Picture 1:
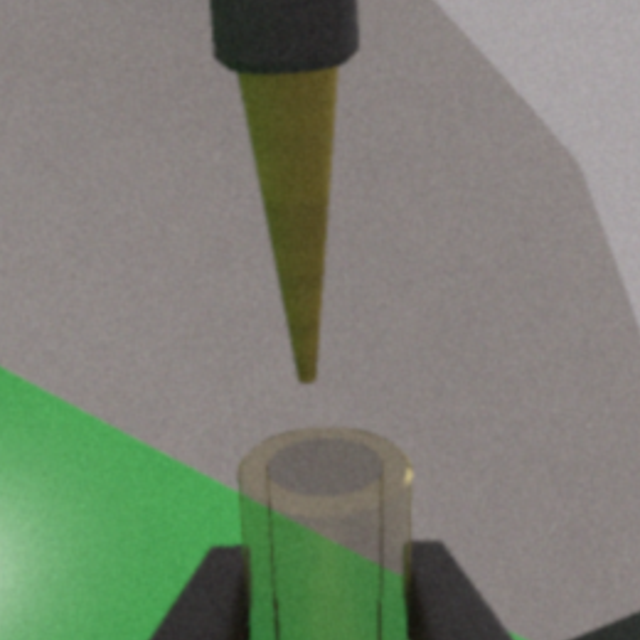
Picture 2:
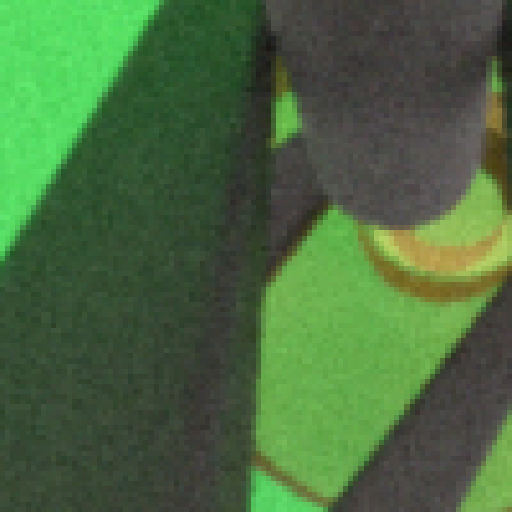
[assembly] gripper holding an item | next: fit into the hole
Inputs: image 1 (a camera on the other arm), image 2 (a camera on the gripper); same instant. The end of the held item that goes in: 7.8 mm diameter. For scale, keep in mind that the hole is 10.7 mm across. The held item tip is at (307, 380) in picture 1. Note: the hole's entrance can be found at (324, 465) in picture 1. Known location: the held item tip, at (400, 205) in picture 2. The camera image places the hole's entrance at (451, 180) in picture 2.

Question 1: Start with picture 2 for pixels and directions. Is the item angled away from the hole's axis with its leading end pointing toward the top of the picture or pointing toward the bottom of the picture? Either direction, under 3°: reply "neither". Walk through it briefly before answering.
Leading end at (400, 205)
50 mm back along its center line: (391, 78)
If it were straight, that would be at (403, 103)
The difference has a component of 26.0 px toward the top of the picture
At about 17.99 px/mm, that's 26.0 / 17.99 = 1.4 mm
Its rear end leans asin(1.4 / 50) = 2° that way, so its leading end points toward the bottom of the picture
Answer: neither
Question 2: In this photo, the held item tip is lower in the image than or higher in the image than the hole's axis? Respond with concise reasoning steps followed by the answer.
Leading end at (400, 205), hole at (451, 180)
Gap along the axis ≈ 11.2 mm
Pushed straight in, it lands at (400, 220)
Its miss has a component of 39.7 px toward the bottom of the picture
Scale that way ≈ 12.37 px/mm
Offset = 39.7 / 12.37 = 3.2 mm
Answer: lower
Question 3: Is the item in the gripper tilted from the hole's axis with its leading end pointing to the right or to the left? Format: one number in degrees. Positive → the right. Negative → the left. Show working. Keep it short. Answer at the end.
Leading end at (400, 205)
50 mm back along its center line: (391, 78)
If it were straight, that would be at (403, 103)
The difference has a component of 11.5 px to the left
At about 18.29 px/mm, that's 11.5 / 18.29 = 0.6 mm
Its rear end leans asin(0.6 / 50) = 1° that way, so its leading end points to the right
Answer: 1
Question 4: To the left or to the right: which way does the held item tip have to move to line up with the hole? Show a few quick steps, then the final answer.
Leading end at (400, 205), hole at (451, 180)
Gap along the axis ≈ 11.2 mm
Pushed straight in, it lands at (400, 220)
Its miss has a component of 51.3 px to the left
Scale that way ≈ 12.52 px/mm
Offset = 51.3 / 12.52 = 4.1 mm
Answer: right
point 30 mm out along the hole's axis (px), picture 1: (316, 143)
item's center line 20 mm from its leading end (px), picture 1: (292, 144)
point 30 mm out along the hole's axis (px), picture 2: (461, 126)
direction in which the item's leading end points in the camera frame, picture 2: [0.07, 0.34, 0.94]
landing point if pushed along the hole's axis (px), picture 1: (310, 494)
